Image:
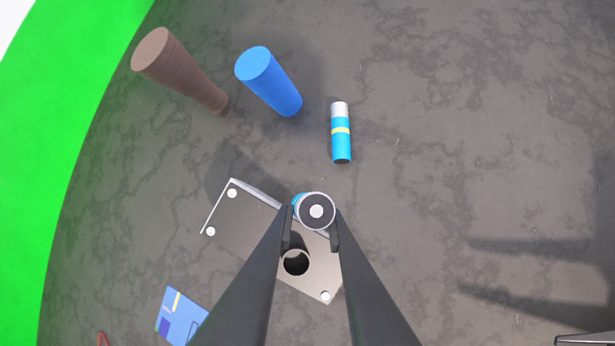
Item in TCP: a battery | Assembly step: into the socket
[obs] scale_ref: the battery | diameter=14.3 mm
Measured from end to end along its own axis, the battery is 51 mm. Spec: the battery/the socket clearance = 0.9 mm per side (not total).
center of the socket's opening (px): (296, 263)
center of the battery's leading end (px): (304, 206)
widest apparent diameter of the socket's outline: 26 px
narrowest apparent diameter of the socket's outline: 25 px
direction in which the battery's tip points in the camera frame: [-0.10, 0.07, 0.99]
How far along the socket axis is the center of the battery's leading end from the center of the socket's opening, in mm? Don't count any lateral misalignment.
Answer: Hard to tell when looking along the axis: probably 14 to 35 mm. A side view would settle it.
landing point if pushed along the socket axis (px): (302, 203)
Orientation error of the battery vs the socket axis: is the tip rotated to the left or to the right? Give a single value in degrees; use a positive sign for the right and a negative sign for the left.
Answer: -3
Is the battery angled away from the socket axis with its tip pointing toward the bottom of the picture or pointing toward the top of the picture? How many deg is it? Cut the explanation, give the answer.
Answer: down, 1 deg
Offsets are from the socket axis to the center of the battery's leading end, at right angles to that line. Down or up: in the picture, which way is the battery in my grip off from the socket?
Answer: up
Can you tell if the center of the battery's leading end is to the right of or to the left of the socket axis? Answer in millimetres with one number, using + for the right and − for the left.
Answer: 4.0
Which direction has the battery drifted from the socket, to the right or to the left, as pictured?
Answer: It has drifted to the right.
